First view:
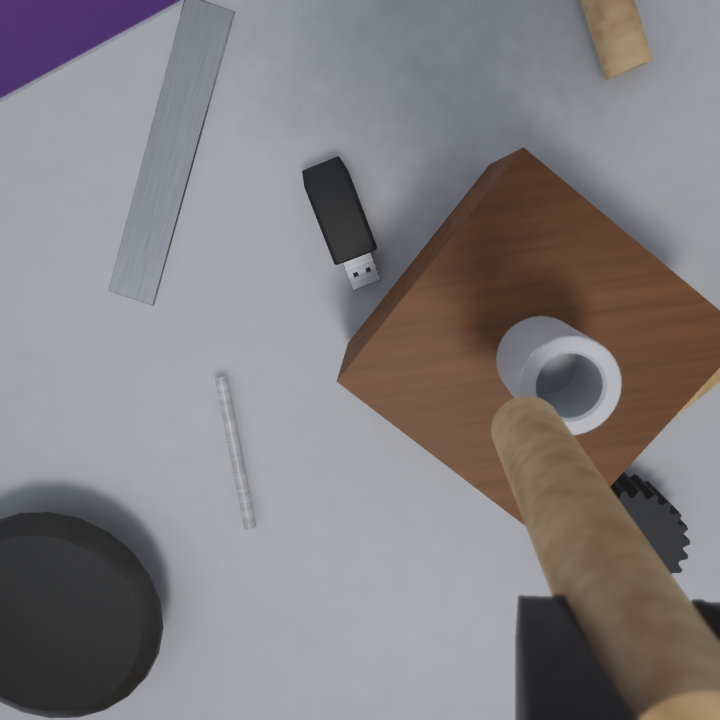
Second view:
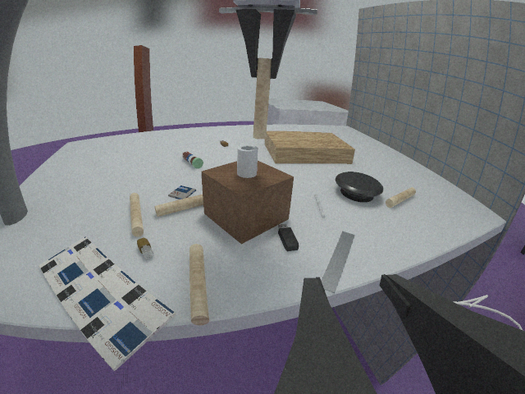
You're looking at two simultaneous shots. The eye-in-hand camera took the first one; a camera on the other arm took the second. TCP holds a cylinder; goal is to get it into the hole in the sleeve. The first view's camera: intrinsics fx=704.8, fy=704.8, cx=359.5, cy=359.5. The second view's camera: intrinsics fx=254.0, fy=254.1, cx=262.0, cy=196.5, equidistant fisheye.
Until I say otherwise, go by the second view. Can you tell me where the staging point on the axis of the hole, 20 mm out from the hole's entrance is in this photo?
[248, 132]
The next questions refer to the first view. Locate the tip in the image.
[525, 429]
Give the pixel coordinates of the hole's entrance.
[569, 386]
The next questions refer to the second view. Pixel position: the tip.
[259, 137]
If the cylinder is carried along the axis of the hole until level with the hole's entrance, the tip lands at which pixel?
[258, 146]
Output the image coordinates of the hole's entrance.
[247, 147]
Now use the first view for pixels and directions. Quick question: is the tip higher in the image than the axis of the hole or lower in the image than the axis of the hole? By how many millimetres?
Lower, 8 mm
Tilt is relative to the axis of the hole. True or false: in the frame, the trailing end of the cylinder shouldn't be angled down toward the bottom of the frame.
True
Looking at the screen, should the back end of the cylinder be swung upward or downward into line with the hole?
upward
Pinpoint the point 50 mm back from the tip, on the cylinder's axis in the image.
[577, 525]
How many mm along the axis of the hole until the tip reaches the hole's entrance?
13 mm
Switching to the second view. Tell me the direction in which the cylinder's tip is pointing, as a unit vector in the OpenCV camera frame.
[-0.07, 0.89, 0.45]
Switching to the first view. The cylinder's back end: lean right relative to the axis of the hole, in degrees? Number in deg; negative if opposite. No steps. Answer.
-1
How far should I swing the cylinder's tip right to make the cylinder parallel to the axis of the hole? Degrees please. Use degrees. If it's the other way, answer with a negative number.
-1
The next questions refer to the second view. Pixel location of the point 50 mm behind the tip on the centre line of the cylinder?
[262, 99]
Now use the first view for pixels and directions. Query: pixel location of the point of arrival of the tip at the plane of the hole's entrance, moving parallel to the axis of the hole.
[516, 414]
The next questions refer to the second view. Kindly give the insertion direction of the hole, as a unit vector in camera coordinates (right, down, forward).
[-0.05, 0.87, 0.49]
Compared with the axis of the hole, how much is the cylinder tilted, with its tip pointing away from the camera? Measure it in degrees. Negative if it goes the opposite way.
-3
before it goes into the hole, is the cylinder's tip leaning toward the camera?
yes
